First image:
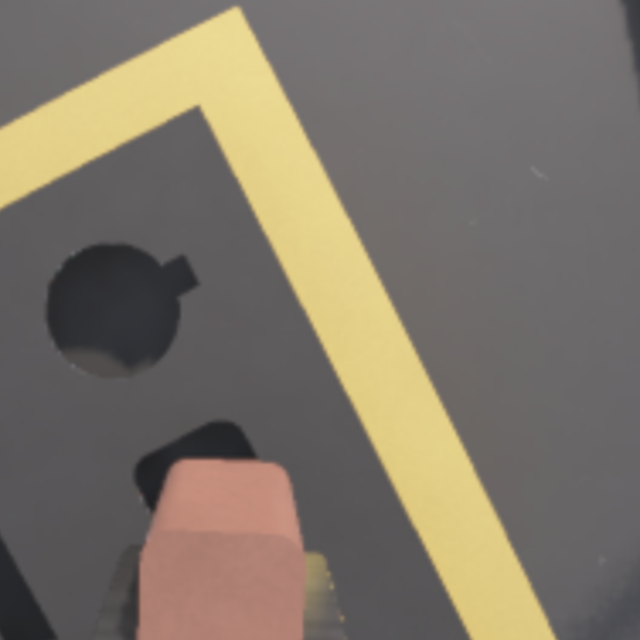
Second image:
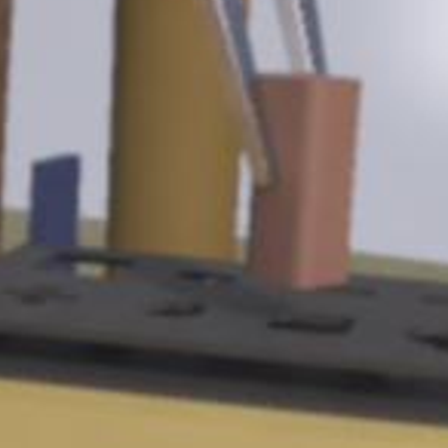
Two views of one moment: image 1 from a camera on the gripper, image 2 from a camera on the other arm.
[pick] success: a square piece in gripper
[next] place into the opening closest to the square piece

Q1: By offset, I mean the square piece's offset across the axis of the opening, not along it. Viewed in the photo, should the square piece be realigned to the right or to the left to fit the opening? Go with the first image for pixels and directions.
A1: Left

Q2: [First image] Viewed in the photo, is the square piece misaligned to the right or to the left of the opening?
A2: Right

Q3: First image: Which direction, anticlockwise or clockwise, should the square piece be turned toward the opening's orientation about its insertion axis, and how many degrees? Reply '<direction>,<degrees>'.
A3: anticlockwise,29.9

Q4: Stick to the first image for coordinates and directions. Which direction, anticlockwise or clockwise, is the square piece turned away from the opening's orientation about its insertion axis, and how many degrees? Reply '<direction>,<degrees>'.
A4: clockwise,29.9

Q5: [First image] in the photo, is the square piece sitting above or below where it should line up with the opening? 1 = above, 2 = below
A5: 2
